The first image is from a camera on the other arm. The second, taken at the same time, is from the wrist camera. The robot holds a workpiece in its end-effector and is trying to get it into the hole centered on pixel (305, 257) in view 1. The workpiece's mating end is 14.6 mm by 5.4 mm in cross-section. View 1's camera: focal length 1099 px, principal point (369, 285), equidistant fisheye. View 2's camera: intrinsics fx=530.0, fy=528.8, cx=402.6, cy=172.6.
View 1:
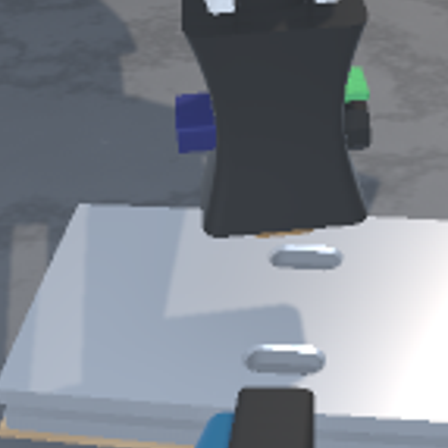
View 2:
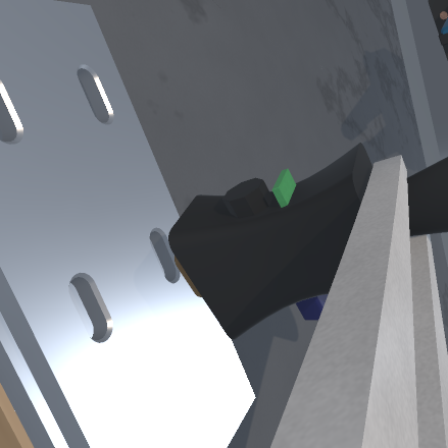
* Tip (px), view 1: (283, 228)
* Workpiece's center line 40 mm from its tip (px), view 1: (274, 61)
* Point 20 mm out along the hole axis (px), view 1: (301, 186)
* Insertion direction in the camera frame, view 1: [0.01, 0.75, 0.66]
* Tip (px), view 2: (189, 274)
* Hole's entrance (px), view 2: (91, 307)
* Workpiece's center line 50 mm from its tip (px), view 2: (372, 219)
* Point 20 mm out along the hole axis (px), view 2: (166, 286)
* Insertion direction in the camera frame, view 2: [-0.95, 0.28, 0.15]
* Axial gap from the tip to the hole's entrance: 18 mm
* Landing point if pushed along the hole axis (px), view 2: (127, 292)
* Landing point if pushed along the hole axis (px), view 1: (288, 293)
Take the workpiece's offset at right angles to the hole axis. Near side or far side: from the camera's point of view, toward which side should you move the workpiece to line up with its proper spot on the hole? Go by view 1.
Far side
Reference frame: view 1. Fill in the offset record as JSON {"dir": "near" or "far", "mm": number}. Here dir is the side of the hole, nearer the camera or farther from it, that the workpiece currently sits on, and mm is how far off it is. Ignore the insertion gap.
{"dir": "near", "mm": 12}
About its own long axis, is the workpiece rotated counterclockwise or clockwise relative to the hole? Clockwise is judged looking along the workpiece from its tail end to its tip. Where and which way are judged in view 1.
Counterclockwise
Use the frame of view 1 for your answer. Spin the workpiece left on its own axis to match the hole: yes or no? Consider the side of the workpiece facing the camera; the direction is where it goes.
Yes
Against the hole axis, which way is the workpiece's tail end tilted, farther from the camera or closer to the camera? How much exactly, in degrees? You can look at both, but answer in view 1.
Farther, 1°
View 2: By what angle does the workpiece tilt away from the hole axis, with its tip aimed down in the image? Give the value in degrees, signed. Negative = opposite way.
0
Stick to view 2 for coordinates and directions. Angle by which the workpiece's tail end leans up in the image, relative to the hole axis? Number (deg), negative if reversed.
0
